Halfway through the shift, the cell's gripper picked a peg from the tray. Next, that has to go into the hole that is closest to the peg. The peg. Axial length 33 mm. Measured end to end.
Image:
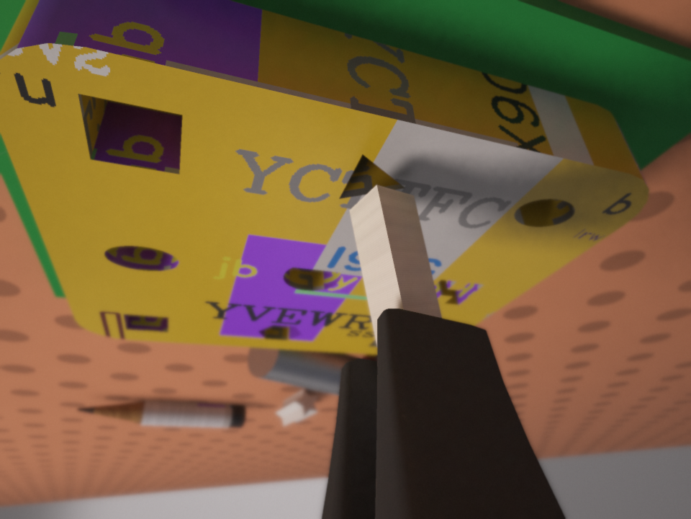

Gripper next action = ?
Tilt the peg's tail end 6 degrees to the left and 20 degrees toward the viewer, pivoting on its tip. Move the peg 1 mm to the left. Then push it straight in.
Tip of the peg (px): (380, 197)
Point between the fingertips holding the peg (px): (408, 347)
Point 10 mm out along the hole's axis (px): (374, 233)
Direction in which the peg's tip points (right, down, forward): [-0.19, -0.96, 0.19]
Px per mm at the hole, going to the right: 6.2
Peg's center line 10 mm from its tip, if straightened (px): (386, 252)
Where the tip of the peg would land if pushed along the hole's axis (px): (378, 179)
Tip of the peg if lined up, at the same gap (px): (370, 198)
